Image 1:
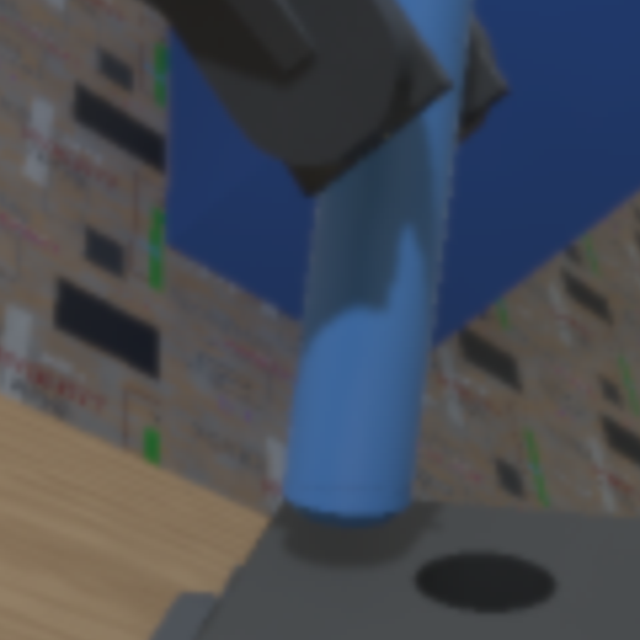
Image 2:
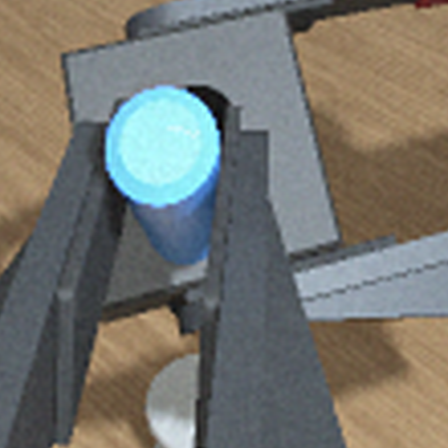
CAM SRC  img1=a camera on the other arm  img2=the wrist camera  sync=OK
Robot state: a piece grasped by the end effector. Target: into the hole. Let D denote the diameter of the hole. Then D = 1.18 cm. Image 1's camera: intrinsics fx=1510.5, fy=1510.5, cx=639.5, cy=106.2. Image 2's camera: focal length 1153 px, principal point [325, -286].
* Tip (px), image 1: [345, 513]
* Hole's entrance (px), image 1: [485, 581]
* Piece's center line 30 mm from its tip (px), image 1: [387, 164]
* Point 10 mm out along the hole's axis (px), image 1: [495, 464]
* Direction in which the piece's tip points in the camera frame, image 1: [-0.12, 0.99, 0.01]
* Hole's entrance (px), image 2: [197, 126]
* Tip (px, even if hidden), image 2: [187, 222]
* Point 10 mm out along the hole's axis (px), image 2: [201, 111]
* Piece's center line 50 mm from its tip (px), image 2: [163, 150]
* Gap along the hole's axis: 3.2 mm
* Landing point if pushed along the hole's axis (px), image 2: [186, 225]
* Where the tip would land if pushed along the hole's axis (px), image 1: [342, 548]
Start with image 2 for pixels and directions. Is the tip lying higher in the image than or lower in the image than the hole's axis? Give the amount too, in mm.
Lower, 13.3 mm
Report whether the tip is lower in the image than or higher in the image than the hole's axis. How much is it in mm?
Lower, 13.3 mm
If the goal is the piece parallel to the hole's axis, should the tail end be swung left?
No
